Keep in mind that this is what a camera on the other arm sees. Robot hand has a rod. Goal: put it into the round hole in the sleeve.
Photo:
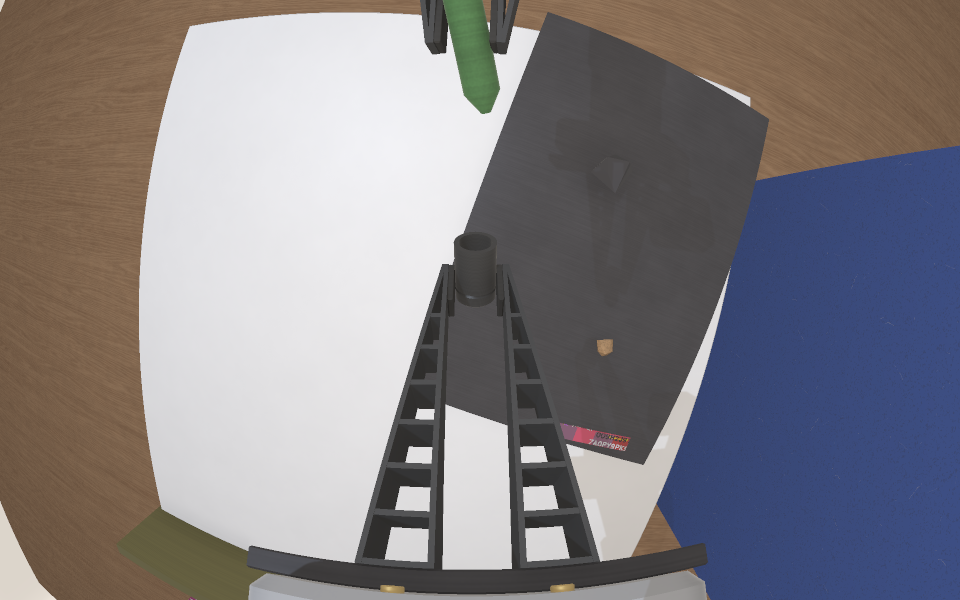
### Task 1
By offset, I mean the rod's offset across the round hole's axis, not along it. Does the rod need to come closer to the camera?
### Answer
Yes.
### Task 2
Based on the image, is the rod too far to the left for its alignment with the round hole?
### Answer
No
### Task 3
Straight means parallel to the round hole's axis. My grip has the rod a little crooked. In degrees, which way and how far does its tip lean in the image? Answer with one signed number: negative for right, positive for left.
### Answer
-11°
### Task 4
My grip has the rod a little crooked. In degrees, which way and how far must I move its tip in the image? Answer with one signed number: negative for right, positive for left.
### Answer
11°
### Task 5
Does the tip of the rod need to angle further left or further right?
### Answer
Further left
